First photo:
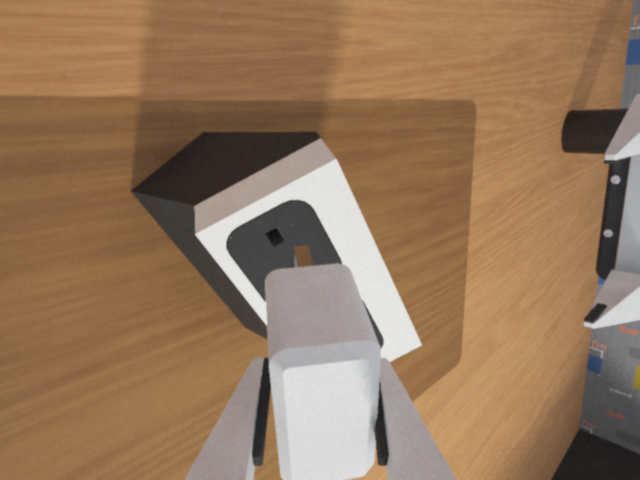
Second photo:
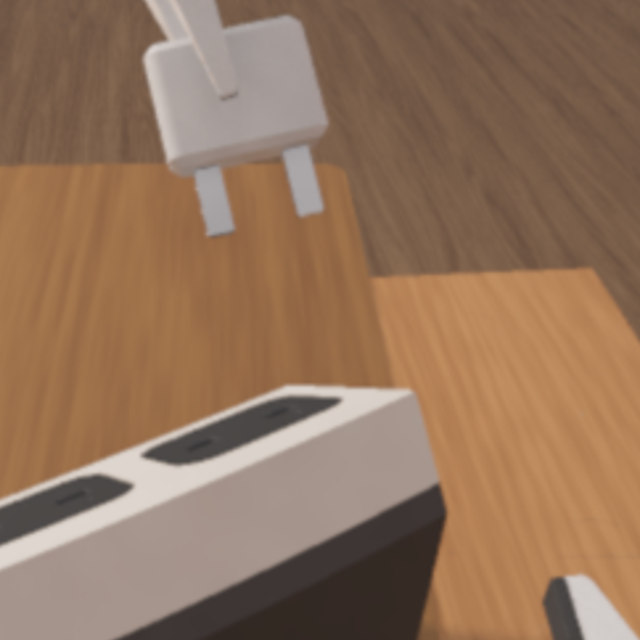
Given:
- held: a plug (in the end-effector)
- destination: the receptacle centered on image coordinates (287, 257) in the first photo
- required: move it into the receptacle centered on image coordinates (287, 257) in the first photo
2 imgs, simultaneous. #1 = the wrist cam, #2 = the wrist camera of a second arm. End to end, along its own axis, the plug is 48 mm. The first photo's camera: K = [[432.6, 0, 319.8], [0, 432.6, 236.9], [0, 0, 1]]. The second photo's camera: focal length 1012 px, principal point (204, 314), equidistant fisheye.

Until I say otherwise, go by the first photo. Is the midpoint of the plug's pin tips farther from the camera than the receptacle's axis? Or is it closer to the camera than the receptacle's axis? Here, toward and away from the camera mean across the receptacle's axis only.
Closer
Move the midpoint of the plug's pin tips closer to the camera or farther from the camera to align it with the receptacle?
Farther
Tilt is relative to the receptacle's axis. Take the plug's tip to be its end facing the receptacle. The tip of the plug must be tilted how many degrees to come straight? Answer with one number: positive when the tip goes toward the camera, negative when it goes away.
+5°
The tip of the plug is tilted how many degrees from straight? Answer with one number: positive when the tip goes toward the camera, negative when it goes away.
-5°
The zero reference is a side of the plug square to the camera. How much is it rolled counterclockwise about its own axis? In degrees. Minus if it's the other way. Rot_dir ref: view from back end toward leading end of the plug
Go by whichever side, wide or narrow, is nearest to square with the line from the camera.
-6
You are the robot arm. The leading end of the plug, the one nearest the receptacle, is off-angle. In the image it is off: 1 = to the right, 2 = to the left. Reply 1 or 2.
1
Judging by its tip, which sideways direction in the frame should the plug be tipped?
Left
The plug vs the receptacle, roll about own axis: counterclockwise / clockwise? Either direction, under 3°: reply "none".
Clockwise
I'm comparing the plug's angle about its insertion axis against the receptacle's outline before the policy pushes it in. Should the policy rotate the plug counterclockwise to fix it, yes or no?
Yes.
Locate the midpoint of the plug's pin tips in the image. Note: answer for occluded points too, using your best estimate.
(302, 287)
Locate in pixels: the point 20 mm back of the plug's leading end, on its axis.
(311, 333)
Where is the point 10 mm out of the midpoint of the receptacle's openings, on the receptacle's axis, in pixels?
(292, 271)
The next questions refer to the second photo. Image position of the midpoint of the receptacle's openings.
(240, 427)
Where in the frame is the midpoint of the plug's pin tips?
(266, 225)
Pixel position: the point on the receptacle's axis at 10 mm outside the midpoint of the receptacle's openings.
(228, 388)
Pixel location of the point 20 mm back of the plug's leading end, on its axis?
(247, 145)
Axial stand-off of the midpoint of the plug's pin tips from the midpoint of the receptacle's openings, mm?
44.6 mm
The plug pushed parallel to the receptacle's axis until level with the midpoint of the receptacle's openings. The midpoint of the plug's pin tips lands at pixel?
(319, 400)
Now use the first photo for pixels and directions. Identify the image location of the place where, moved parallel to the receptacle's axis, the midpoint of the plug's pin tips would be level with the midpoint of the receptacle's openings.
(277, 213)
